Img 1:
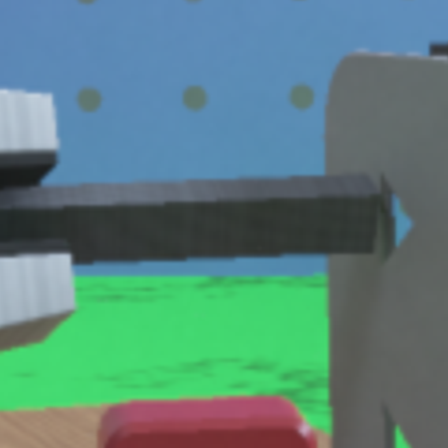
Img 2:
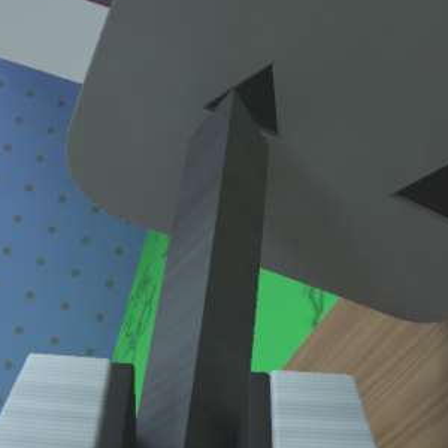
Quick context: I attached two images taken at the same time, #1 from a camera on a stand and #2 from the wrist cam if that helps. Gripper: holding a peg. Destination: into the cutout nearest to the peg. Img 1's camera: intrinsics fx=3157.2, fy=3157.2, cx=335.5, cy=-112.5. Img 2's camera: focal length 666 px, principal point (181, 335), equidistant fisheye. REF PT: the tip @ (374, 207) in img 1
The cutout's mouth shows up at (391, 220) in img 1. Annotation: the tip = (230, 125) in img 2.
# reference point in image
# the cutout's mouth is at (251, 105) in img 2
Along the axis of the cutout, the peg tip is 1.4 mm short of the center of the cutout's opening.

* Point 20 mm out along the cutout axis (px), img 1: (272, 226)
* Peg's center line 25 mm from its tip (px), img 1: (218, 212)
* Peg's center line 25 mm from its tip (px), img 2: (215, 241)
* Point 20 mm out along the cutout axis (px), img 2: (255, 170)
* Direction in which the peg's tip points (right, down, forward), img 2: [0.13, -0.84, 0.53]
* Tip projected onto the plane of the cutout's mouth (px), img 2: (230, 121)
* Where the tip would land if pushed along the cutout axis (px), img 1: (382, 206)

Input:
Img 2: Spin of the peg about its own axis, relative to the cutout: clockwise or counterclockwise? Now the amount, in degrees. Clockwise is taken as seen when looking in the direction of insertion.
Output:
19° counterclockwise

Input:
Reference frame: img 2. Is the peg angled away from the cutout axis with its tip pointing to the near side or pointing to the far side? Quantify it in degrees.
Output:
11° to the near side

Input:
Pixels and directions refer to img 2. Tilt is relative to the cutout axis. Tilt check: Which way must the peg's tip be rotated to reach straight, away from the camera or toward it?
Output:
The tip must be rotated 11° away from the camera.

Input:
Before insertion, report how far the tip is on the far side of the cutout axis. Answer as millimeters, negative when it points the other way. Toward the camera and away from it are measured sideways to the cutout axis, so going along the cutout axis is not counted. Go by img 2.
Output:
3
